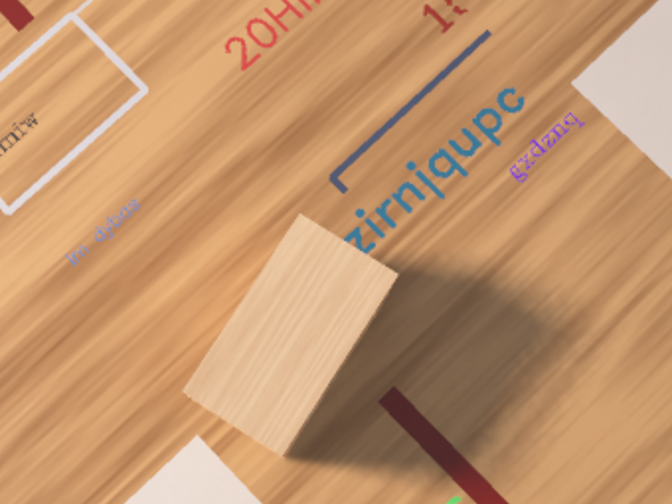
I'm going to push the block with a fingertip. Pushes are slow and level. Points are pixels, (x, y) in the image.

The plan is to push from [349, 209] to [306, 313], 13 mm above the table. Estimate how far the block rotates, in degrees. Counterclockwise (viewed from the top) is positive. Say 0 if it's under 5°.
0

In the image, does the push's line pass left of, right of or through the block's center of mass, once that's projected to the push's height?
Through it

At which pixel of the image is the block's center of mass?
[291, 343]

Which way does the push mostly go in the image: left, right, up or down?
down
